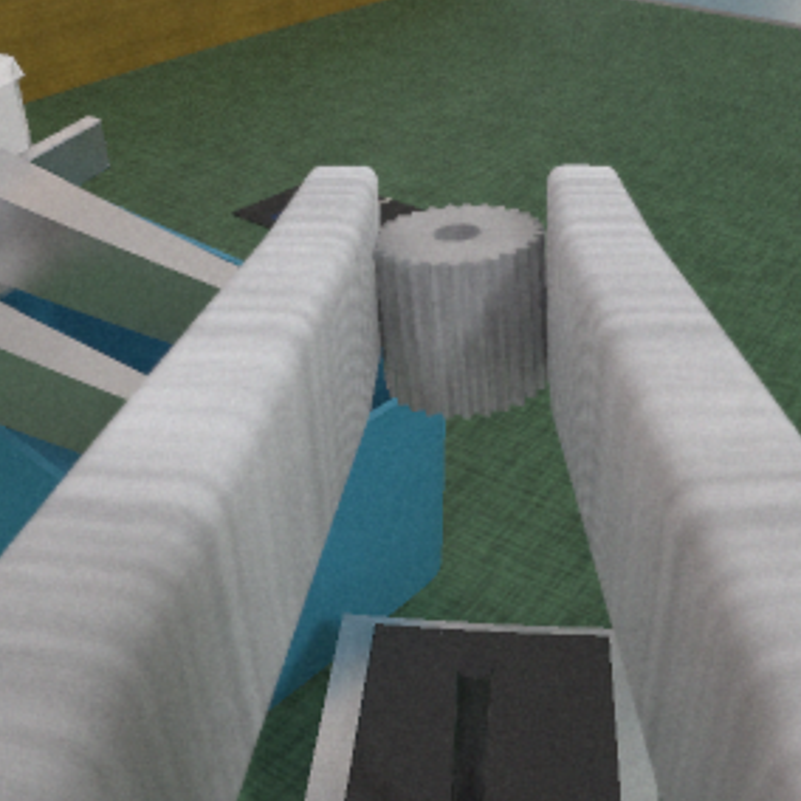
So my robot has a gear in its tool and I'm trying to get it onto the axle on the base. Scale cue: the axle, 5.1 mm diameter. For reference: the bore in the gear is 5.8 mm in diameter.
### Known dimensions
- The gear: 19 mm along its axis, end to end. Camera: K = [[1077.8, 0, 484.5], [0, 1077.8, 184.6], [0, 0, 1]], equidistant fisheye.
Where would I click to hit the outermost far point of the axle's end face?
[475, 652]
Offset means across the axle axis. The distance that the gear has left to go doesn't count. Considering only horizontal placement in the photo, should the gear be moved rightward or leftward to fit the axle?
It should be moved rightward.
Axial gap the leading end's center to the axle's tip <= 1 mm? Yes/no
No
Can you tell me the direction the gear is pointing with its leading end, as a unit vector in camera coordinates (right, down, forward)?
[0.07, 0.95, 0.31]
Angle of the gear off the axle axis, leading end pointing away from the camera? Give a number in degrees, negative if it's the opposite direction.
-3
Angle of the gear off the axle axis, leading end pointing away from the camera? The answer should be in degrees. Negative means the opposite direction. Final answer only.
-3
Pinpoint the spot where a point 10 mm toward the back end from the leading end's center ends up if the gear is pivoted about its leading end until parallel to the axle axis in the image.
[471, 305]
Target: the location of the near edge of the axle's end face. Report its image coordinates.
[474, 679]
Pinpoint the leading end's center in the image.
[468, 377]
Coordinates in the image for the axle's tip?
[474, 665]
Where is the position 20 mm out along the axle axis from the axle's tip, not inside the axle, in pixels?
[480, 559]
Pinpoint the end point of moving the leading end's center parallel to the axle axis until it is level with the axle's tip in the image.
[458, 621]
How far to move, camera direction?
9 mm toward the camera.
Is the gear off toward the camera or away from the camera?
away from the camera
